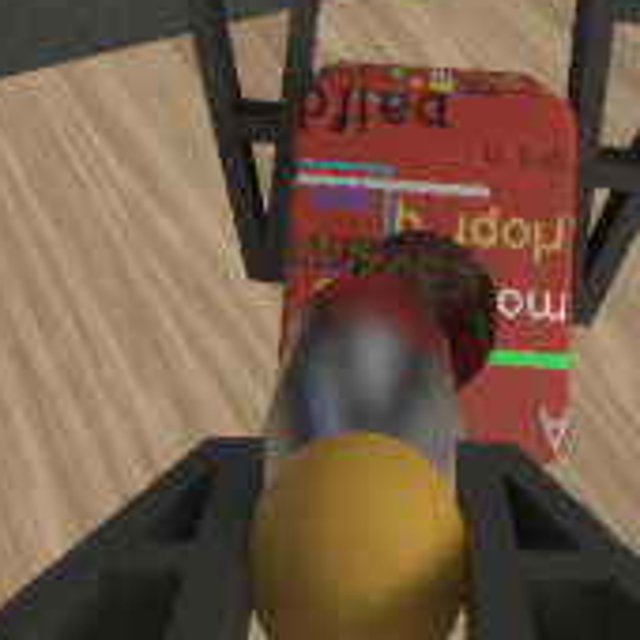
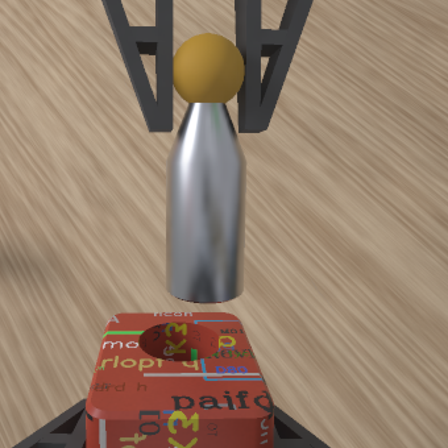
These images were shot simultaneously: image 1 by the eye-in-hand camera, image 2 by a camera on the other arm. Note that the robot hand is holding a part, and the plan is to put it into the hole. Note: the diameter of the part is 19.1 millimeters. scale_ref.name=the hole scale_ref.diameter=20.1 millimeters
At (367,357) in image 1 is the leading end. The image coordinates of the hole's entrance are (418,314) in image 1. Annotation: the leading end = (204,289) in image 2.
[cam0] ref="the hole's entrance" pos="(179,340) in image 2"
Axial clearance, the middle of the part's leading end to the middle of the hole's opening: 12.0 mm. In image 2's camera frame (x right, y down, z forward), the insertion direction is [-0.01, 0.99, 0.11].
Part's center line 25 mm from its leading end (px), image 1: (363,432)
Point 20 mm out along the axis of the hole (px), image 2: (180,260)
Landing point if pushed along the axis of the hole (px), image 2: (203,335)
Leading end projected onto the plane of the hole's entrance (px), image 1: (368,330)

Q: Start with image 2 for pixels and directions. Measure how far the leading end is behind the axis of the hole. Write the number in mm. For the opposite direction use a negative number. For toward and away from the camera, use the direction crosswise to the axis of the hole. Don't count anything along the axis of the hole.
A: 3

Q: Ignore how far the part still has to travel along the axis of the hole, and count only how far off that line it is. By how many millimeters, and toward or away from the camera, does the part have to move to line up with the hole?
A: 3 mm toward the camera.

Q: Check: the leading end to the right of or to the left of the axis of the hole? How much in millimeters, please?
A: 6 mm right

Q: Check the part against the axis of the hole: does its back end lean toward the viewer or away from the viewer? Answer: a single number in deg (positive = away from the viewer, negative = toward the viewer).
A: 0

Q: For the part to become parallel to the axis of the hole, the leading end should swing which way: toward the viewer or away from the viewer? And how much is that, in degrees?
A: 0°
